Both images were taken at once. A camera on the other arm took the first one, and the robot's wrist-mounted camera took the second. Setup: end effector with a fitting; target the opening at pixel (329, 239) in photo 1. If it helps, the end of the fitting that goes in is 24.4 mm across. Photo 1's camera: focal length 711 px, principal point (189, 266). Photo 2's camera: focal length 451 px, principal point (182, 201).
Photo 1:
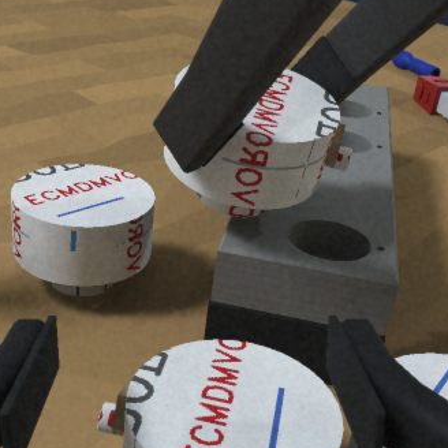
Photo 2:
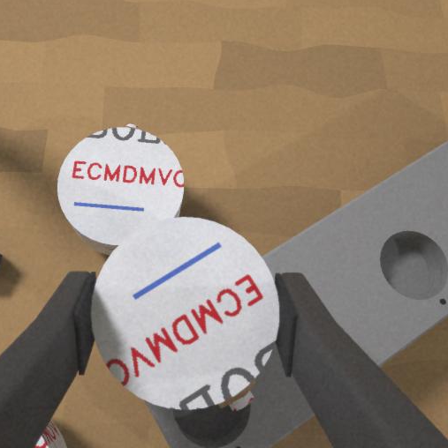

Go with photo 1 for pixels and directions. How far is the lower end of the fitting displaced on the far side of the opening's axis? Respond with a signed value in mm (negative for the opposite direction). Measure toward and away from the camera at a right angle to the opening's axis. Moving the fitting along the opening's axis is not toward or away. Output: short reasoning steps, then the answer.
Leading end at (233, 194), opening at (329, 239)
Gap along the axis ≈ 4.6 mm
Pushed straight in, it lands at (231, 207)
Its miss has a component of 15.1 px further from the camera
Scale that way ≈ 1.49 px/mm
Offset = 15.1 / 1.49 = 10.1 mm
=> 10.1
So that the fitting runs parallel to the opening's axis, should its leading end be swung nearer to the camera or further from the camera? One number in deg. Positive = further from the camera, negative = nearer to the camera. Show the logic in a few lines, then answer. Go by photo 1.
If it were straight, the fitting would be seen about 65° from end-on
It's seen about 56° from end-on
Its tail end leans 65 - 56 = 9° nearer to the camera, so its leading end points further from the camera
=> -9
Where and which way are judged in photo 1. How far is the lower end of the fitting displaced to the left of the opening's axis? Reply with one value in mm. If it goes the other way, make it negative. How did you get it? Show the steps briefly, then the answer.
Leading end at (233, 194), opening at (329, 239)
Gap along the axis ≈ 4.6 mm
Pushed straight in, it lands at (231, 207)
Its miss has a component of 101.4 px to the left
Scale that way ≈ 3.31 px/mm
Offset = 101.4 / 3.31 = 30.6 mm
=> 30.6
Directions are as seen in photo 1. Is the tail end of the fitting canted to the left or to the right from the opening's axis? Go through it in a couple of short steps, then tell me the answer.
Leading end at (233, 194)
30 mm back along its center line: (255, 108)
If it were straight, that would be at (246, 100)
The difference has a component of 10.9 px to the right
At about 3.51 px/mm, that's 10.9 / 3.51 = 3.1 mm
Its tail end leans asin(3.1 / 30) = 6° that way, so its leading end points to the left
=> right
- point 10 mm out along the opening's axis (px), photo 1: (335, 209)
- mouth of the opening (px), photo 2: (211, 404)
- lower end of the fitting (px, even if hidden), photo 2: (185, 301)
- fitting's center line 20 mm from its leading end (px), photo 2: (185, 306)
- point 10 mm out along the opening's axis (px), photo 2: (215, 408)
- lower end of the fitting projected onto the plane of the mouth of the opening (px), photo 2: (184, 302)
